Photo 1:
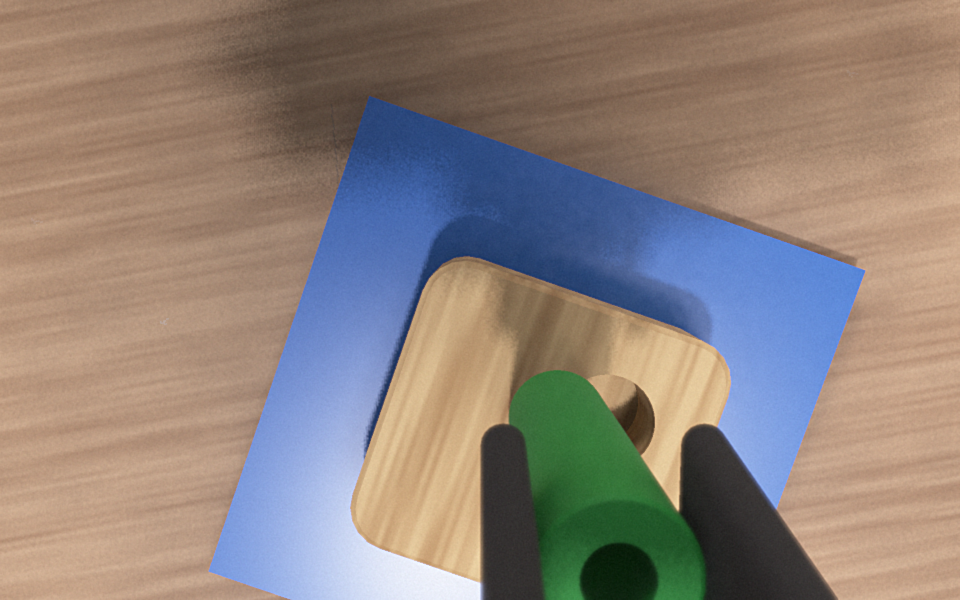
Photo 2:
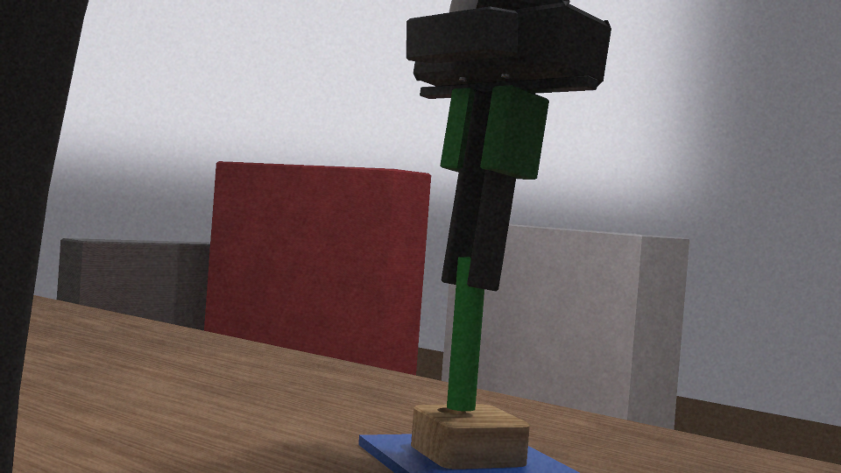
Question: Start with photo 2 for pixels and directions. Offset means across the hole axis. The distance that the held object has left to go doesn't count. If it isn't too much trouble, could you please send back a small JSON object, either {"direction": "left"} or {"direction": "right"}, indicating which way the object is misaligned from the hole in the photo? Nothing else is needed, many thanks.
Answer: {"direction": "right"}
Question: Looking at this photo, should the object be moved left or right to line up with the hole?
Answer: It should be moved left.
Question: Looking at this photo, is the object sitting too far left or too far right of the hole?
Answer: It's sitting too far right.
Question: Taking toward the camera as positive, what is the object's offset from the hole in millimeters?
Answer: 7.3 mm
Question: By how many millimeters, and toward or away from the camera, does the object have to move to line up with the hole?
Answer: 7.3 mm away from the camera.
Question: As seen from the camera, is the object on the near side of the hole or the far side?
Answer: near
